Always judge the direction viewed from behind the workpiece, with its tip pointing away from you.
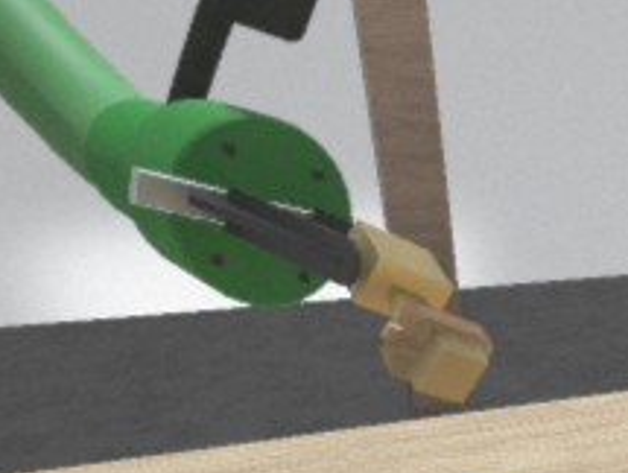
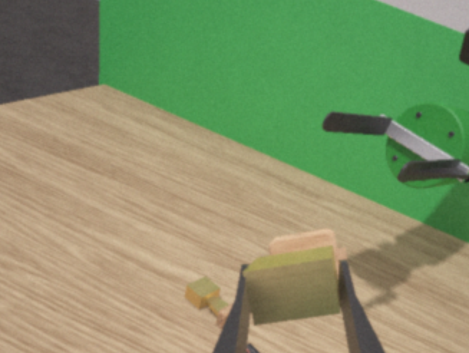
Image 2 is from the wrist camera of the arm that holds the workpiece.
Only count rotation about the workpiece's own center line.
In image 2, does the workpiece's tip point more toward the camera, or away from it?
away

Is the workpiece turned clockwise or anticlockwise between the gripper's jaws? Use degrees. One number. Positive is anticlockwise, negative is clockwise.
8
